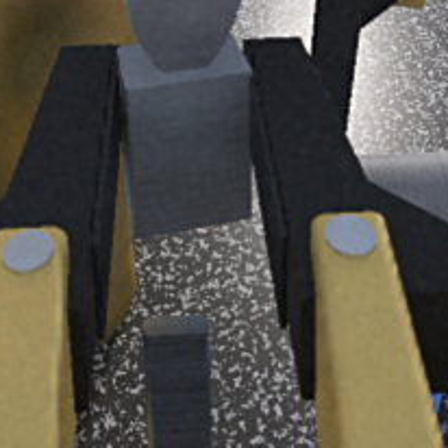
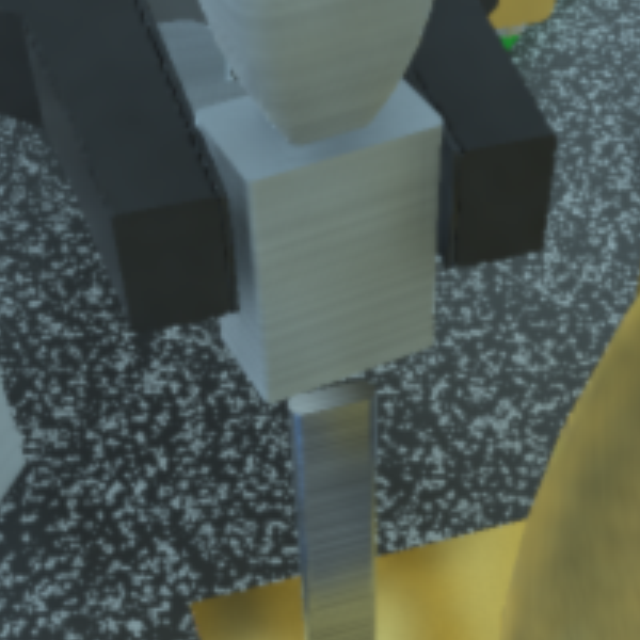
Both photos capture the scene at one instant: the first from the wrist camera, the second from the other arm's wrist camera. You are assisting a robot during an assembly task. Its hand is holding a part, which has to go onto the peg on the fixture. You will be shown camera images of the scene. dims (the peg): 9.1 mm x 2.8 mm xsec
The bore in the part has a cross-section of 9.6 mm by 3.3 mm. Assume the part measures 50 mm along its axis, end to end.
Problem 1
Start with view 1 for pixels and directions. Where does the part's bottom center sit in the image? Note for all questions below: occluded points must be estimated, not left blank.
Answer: (186, 203)
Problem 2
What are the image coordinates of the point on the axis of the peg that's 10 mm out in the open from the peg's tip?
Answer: (173, 262)
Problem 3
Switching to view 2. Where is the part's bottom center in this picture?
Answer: (327, 342)
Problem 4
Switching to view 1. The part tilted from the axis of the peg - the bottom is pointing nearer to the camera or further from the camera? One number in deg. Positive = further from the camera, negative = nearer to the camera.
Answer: 0
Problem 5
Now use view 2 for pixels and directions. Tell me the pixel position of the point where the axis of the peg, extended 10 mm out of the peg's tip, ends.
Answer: (329, 319)
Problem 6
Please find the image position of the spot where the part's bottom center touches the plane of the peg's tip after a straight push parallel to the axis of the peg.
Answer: (331, 446)
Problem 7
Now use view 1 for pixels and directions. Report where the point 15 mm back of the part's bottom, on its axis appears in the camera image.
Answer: (183, 107)
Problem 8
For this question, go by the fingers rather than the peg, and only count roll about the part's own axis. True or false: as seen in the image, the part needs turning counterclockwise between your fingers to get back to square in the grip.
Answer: False
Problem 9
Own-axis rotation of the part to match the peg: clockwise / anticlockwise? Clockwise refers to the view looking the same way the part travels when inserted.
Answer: clockwise
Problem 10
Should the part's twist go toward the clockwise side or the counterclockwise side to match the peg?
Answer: clockwise
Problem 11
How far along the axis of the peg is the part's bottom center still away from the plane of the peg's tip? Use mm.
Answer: 13.3 mm
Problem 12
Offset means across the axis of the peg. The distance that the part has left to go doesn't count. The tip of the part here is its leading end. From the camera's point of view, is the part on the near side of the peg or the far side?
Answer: The far side.
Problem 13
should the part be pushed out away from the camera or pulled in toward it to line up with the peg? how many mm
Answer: pulled in toward the camera, 6.5 mm
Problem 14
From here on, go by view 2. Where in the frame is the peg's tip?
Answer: (332, 397)
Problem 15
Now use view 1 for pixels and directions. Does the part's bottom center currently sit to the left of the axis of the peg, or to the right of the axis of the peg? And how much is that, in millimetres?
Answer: 2.1 mm right
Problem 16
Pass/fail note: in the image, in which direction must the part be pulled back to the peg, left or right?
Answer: Left
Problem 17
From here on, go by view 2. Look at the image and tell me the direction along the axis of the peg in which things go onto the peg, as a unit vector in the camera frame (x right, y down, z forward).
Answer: [-0.02, 0.62, 0.79]
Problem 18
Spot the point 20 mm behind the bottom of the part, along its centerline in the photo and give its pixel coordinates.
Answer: (319, 143)
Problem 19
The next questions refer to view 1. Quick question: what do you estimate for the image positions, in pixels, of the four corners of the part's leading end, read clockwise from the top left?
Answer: (123, 188), (234, 169), (253, 220), (133, 242)
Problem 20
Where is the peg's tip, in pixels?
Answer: (175, 325)
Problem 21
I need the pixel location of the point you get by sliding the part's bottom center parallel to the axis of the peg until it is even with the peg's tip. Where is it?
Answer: (189, 283)
